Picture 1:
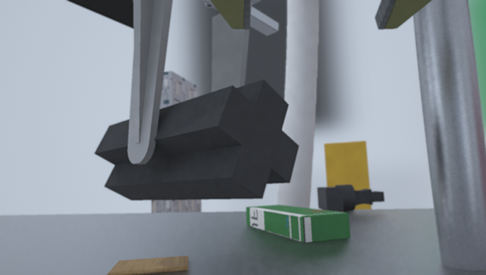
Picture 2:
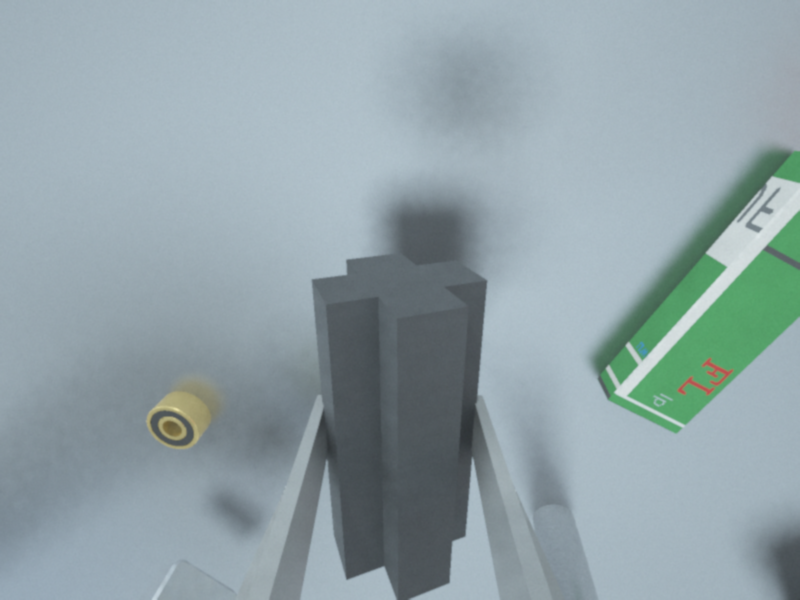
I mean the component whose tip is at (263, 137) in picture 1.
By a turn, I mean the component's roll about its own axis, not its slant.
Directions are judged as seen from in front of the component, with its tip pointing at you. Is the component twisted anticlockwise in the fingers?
no

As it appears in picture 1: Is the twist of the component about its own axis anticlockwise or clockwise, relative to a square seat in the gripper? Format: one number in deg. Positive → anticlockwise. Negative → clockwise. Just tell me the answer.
-21
